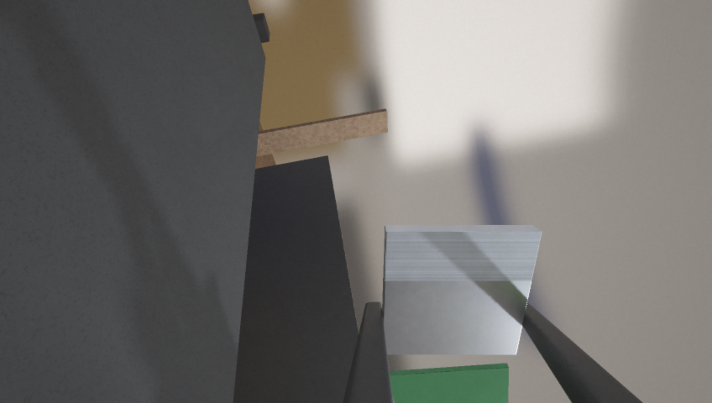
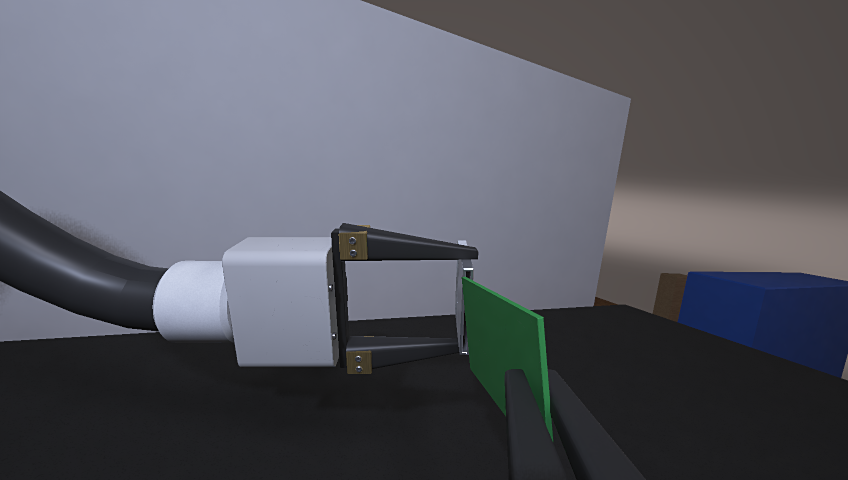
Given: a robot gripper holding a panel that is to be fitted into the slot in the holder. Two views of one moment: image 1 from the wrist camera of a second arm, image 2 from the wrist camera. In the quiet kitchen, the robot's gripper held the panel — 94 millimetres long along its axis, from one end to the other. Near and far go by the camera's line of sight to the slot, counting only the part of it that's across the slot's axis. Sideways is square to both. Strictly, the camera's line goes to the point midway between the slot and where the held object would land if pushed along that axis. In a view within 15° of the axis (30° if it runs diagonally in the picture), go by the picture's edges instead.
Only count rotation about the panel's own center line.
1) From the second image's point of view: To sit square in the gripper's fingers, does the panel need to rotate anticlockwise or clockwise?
clockwise

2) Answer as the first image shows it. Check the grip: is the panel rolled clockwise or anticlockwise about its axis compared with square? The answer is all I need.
clockwise
